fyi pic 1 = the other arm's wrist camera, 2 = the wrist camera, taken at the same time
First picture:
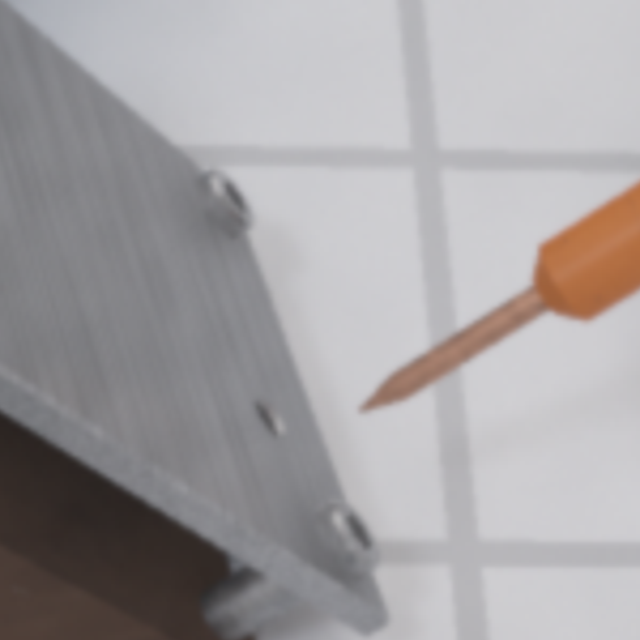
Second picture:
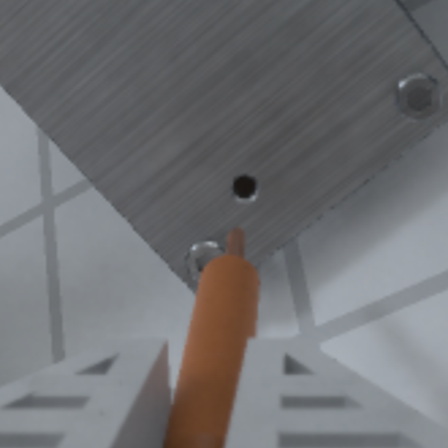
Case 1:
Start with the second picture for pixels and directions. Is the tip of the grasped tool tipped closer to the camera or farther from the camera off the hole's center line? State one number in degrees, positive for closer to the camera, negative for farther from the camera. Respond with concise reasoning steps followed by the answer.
Tip at (238, 227)
50 mm back along its center line: (209, 419)
If it were straight, that would be at (203, 414)
The difference has a component of 3.9 px farther from the camera
At about 9.69 px/mm, that's 3.9 / 9.69 = 0.4 mm
Its rear end leans asin(0.4 / 50) = 0° that way
=> 0

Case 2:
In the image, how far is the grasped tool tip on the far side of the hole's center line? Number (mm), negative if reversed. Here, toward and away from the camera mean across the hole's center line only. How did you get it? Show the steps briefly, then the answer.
The second picture: tip at (238, 227), hole at (244, 188)
The first picture: tip at (359, 411), hole at (269, 416)
Let g be the gap along the axis, d the offset away from the second picture's camera, and s the offset to the right in the second picture
s ≈ 0.2 mm
In the second picture it looks 5.4 mm out along the axis: 0.3 g + 0.95 d = 5.4
In the first picture it looks 6.3 mm out along the axis: 0.95 g + 0.01 d + 0.3 s = 6.3
Solving: g = 6.5 mm, d = 3.6 mm
=> 3.6
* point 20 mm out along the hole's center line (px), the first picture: (475, 283)
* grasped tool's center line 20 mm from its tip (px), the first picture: (573, 277)
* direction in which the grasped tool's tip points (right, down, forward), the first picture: [-0.80, 0.49, 0.35]
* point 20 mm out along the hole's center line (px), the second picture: (235, 237)
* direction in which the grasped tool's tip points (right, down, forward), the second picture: [-0.01, -0.40, 0.91]
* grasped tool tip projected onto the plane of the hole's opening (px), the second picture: (241, 212)
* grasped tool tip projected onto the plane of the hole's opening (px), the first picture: (294, 453)
